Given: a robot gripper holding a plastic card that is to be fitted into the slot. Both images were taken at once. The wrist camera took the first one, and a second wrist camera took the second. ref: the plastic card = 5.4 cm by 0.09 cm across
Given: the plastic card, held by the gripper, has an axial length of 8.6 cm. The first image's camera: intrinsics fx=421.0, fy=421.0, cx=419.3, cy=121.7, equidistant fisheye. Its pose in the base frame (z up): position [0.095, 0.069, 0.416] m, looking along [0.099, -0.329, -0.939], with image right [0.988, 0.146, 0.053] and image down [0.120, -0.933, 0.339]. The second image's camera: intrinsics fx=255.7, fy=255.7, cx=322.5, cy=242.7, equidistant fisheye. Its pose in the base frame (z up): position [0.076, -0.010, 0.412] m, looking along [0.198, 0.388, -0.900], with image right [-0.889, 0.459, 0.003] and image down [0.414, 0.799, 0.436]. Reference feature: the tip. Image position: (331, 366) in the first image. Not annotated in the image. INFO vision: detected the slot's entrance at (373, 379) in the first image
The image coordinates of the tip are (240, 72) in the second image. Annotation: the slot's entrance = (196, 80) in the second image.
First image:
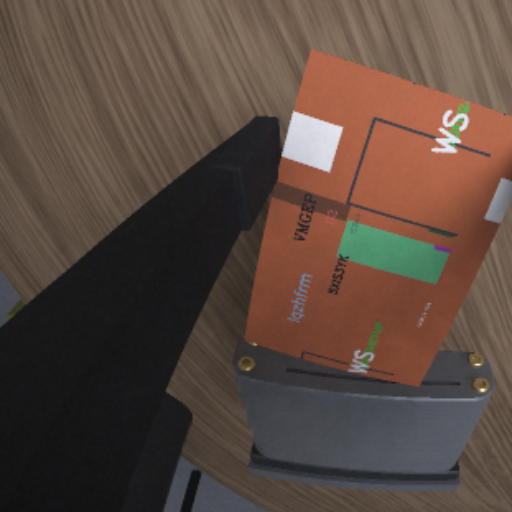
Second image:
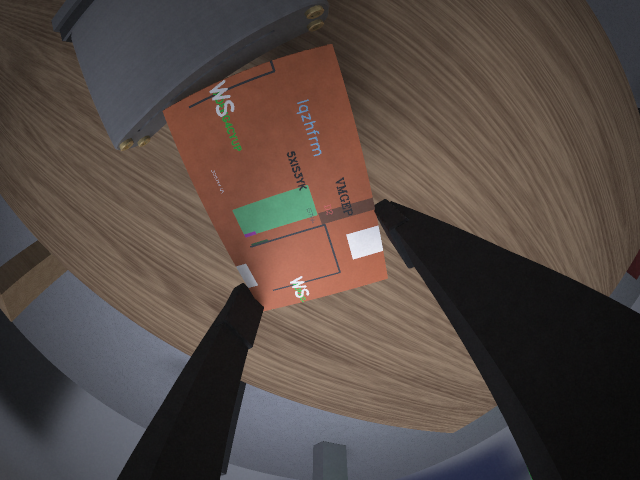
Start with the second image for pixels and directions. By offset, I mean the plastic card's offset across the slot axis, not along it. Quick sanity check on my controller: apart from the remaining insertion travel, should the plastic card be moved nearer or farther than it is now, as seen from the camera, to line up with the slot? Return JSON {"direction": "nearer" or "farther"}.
{"direction": "farther"}
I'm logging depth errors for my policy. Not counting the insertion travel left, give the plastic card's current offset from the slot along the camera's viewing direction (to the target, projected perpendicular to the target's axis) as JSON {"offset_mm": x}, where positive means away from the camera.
{"offset_mm": -4.6}
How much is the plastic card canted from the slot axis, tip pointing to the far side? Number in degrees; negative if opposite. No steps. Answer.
-9
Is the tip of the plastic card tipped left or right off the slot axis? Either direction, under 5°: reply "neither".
Right
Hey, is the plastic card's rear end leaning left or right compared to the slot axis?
Left
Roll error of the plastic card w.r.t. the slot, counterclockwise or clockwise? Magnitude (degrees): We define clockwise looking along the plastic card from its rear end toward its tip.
2° clockwise
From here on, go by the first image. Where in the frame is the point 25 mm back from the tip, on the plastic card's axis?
(352, 307)
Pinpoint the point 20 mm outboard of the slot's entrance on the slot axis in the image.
(379, 340)
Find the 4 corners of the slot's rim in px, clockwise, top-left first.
(289, 367), (457, 381), (457, 385), (288, 371)
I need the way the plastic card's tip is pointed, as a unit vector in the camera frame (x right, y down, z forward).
[-0.33, 0.92, 0.20]
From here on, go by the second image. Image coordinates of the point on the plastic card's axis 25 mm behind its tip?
(267, 149)
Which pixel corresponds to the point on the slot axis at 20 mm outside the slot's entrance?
(225, 131)
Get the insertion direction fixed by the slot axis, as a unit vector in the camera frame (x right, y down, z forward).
[-0.46, -0.80, -0.39]
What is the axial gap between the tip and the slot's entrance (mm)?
7.0
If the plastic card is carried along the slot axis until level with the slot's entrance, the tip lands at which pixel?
(229, 54)
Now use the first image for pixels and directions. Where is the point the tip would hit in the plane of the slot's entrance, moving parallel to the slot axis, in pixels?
(331, 379)
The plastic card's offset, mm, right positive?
-12.9 mm
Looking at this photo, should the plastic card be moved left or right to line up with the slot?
It should be moved right.
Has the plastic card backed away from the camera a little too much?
No
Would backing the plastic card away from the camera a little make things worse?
No
